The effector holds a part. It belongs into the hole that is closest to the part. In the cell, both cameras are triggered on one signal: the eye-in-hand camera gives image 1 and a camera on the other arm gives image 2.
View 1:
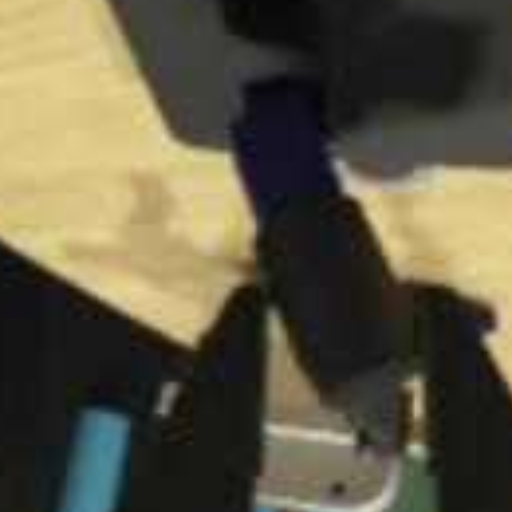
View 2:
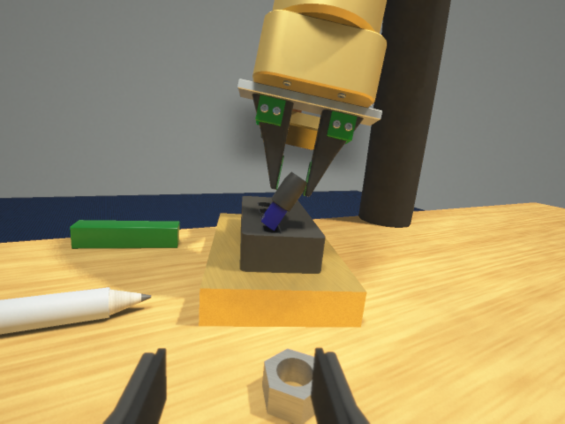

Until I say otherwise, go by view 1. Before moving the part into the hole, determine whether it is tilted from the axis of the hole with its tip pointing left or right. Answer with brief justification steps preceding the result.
Tip at [264, 133]
30 mm back along its center line: [347, 322]
If it were straight, that would be at [226, 340]
The difference has a component of 115.0 px right
At about 8.12 px/mm, that's 115.0 / 8.12 = 14.2 mm
Its back end leans asin(14.2 / 30) = 28° that way, so its tip points left
Answer: Left
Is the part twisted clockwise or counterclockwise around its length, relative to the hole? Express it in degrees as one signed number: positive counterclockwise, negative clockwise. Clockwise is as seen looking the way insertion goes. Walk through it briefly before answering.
Across its tip, its midline runs from [229, 145] to [299, 122]
Matched to the hole, that would run from [229, 147] to [299, 120]
So it's rolled about 6° clockwise
Answer: -6
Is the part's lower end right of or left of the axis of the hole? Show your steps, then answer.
Tip at [264, 133], hole at [289, 110]
Gap along the axis ≈ 3.7 mm
Pushed straight in, it lands at [268, 111]
Its miss has a component of 20.4 px left
Scale that way ≈ 7.11 px/mm
Offset = 20.4 / 7.11 = 2.9 mm
Answer: Left
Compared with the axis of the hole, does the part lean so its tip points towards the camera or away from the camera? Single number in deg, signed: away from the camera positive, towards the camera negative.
8
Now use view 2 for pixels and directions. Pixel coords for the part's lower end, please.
[267, 223]
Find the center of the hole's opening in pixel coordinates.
[271, 228]
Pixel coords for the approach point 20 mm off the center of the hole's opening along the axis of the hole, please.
[273, 200]
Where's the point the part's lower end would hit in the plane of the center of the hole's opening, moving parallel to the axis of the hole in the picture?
[267, 228]
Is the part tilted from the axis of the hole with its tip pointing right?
No
